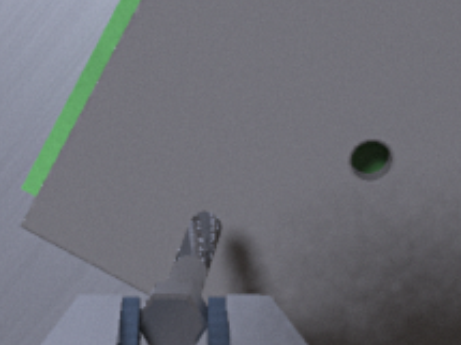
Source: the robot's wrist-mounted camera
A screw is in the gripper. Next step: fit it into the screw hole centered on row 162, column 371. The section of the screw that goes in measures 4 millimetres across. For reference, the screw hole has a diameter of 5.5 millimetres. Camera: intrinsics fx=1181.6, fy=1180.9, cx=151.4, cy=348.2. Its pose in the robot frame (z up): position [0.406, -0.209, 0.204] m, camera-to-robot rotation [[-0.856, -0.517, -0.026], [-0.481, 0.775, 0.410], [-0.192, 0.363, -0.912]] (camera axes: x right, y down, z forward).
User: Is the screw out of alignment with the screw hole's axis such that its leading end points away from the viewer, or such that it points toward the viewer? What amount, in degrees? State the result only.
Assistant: 3° away

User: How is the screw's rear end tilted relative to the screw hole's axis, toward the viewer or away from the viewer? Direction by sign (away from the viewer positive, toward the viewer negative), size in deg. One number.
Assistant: -3

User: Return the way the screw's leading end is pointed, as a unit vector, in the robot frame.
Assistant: [0.05, 0.01, -1.00]

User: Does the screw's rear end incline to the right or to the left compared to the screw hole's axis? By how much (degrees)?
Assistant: 4° left

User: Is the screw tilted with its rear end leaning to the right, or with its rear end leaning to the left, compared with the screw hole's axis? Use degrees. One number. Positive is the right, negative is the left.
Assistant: -4

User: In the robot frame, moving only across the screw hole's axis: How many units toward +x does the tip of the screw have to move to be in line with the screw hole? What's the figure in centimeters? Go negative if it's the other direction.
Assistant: -1.7

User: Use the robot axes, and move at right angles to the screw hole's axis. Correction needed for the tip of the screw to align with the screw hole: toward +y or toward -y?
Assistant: -y

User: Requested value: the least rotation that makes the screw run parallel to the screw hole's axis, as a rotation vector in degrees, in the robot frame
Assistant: [0, -5, 0]

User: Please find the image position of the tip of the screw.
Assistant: (205, 226)

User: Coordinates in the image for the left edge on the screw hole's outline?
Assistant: (350, 164)

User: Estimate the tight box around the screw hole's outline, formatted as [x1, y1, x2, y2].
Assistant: [350, 142, 392, 181]

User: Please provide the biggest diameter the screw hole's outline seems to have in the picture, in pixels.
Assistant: 42

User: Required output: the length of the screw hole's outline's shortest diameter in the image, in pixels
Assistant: 39

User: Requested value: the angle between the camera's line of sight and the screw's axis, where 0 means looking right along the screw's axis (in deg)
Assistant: 18

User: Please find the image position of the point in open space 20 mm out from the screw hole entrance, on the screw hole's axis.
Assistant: (387, 210)

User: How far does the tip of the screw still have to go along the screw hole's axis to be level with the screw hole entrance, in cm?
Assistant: 2.0 cm

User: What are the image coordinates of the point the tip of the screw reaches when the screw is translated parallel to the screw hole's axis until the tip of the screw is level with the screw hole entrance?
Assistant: (210, 178)

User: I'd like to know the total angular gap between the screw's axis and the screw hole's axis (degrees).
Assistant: 5
